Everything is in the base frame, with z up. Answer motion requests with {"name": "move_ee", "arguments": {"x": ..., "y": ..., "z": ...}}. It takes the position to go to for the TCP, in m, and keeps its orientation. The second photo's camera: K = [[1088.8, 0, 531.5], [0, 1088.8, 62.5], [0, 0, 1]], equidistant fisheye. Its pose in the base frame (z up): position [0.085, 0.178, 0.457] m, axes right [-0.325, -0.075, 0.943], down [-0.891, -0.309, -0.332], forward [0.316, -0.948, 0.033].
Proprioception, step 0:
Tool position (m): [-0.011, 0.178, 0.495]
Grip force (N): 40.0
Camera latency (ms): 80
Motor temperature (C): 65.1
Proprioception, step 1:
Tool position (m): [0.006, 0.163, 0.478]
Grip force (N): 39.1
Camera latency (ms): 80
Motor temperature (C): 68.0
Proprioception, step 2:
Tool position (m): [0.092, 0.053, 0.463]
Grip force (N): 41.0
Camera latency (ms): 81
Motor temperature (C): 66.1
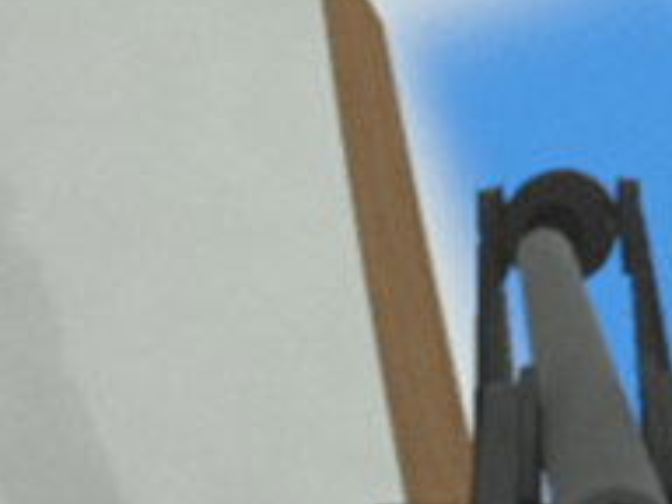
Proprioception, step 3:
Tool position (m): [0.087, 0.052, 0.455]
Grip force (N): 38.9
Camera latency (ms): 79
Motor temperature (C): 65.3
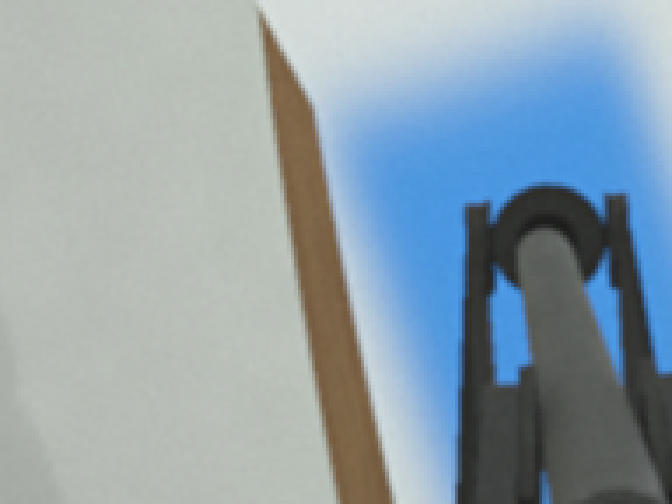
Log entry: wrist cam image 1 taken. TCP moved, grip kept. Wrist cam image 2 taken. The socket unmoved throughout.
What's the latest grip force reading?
38.9 N

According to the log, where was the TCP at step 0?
[-0.011, 0.178, 0.495]
